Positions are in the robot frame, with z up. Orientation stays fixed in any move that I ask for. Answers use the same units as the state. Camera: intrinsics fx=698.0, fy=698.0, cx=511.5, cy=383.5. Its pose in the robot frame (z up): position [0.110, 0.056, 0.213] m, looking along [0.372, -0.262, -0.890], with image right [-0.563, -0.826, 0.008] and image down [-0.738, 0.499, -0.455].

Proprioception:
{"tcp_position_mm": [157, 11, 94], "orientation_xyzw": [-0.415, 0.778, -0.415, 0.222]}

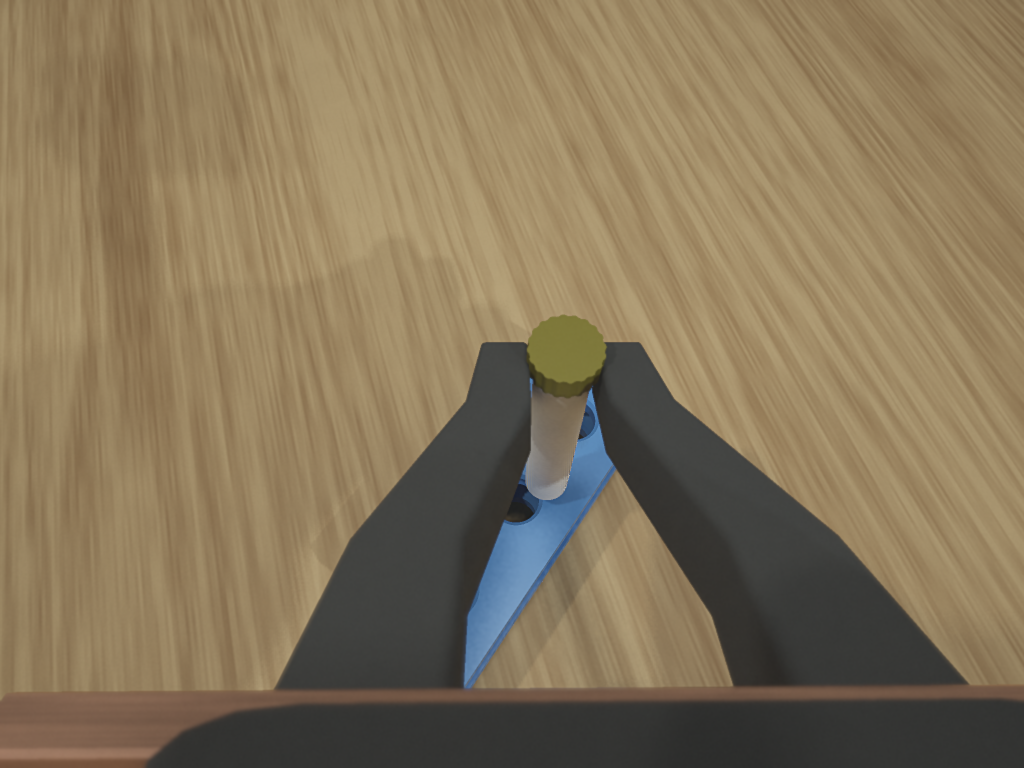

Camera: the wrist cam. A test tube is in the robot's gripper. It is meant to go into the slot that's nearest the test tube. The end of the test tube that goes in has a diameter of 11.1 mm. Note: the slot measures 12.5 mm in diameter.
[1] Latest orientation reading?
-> [-0.415, 0.778, -0.415, 0.222]
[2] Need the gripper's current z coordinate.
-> 94 mm
